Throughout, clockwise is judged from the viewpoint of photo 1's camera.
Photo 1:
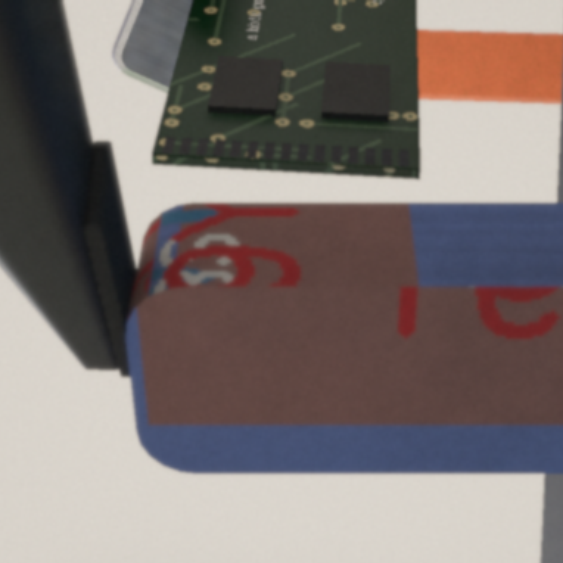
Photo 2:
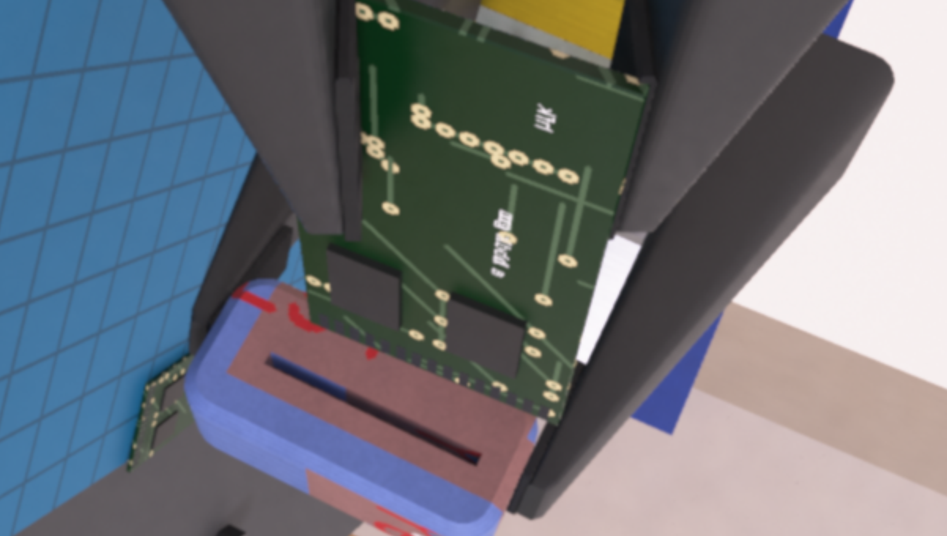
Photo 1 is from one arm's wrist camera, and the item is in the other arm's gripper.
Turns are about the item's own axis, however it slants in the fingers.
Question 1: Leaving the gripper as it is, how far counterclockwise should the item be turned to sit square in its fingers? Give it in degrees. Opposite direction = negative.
-25
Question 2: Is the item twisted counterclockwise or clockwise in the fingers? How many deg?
Counterclockwise, 25 degrees
